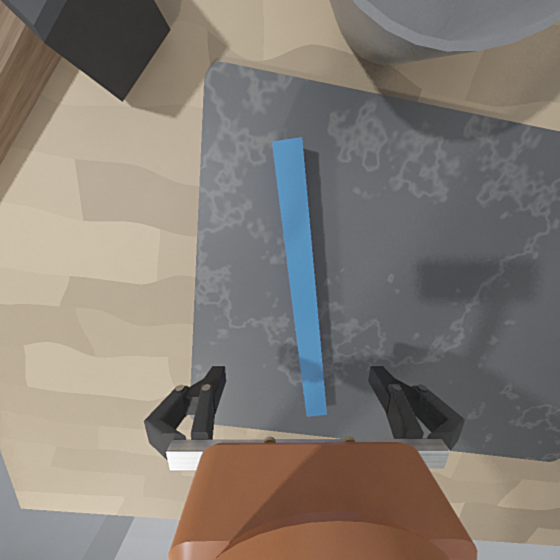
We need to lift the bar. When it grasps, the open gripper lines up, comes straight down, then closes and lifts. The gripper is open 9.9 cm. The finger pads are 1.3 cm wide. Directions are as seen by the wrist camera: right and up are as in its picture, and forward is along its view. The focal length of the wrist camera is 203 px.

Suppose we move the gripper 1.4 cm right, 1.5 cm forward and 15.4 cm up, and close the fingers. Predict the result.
It's held firmly, and lifts cleanly.
